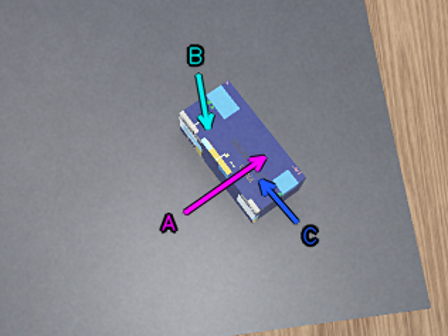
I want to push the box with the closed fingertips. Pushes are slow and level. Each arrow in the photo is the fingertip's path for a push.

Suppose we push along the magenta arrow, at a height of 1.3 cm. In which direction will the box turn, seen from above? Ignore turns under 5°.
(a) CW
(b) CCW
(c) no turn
b
